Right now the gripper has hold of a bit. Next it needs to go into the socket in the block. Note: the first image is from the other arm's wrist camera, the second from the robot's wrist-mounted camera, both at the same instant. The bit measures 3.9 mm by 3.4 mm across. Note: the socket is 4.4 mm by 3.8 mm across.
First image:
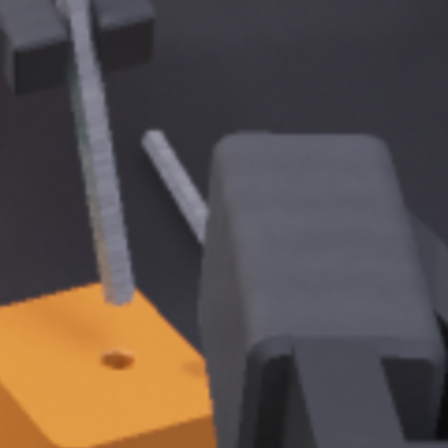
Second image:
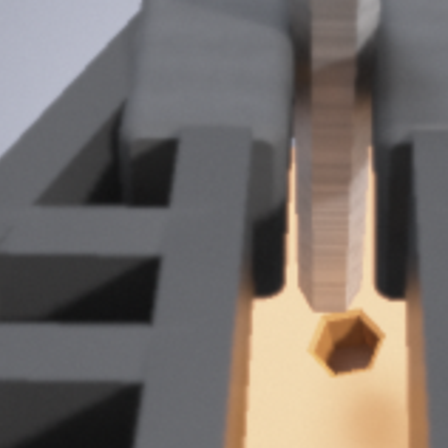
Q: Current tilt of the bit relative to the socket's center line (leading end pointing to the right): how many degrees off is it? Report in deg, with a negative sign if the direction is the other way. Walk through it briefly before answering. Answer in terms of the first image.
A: Leading end at [119, 300]
30 mm back along its center line: [83, 73]
If it were straight, that would be at [129, 81]
The difference has a component of 45.6 px to the left
At about 8.58 px/mm, that's 45.6 / 8.58 = 5.3 mm
Its back end leans asin(5.3 / 30) = 10° that way, so its leading end points to the right
Final answer: +10

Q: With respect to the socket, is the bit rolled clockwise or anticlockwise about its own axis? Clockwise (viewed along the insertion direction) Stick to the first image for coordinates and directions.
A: clockwise

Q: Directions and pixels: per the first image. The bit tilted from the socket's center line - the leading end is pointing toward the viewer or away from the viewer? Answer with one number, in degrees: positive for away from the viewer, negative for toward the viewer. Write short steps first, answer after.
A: If it were straight, the bit would be seen about 58° from end-on
It's seen about 64° from end-on
Its back end leans 64 - 58 = 6° away from the viewer, so its leading end points toward the viewer
Final answer: -6
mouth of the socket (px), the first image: [118, 359]
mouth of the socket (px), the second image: [346, 342]
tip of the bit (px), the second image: [329, 287]
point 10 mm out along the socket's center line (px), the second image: [325, 274]
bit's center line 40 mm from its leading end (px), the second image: [334, 12]
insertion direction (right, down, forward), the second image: [0.12, 0.52, 0.84]
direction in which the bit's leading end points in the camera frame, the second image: [-0.02, 0.40, 0.92]
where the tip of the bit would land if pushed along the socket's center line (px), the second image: [346, 345]
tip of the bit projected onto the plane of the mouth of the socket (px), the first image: [117, 358]

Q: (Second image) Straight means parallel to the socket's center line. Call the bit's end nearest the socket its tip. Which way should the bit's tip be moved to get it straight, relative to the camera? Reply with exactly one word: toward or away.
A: toward

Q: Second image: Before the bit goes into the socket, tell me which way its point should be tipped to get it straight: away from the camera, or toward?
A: Toward

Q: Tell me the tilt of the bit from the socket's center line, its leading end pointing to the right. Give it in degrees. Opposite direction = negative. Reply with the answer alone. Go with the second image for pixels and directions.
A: -5

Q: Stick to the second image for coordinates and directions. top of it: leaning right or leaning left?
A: right
